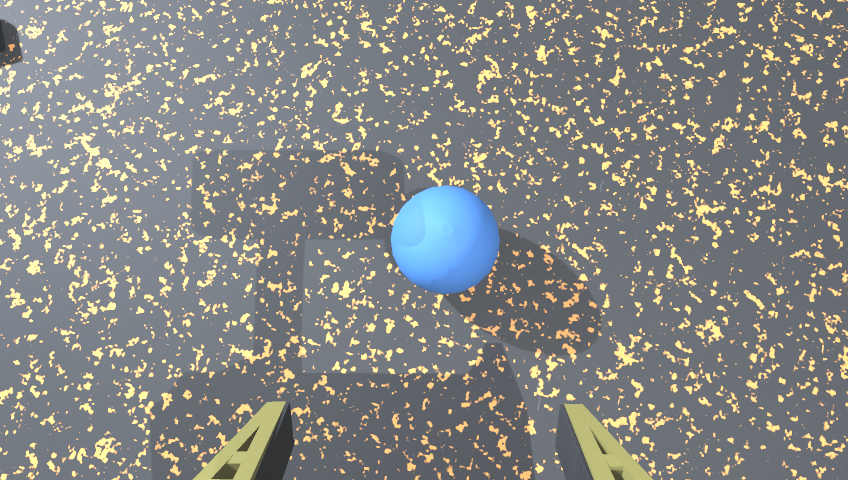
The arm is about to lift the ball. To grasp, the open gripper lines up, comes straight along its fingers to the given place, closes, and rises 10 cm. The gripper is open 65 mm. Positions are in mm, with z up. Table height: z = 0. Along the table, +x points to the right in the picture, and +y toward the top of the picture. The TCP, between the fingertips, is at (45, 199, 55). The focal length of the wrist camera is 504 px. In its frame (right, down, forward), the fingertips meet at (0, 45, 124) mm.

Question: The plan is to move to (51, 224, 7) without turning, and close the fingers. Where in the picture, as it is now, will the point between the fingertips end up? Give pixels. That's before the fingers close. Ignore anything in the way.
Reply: (442, 324)

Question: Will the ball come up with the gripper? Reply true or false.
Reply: false
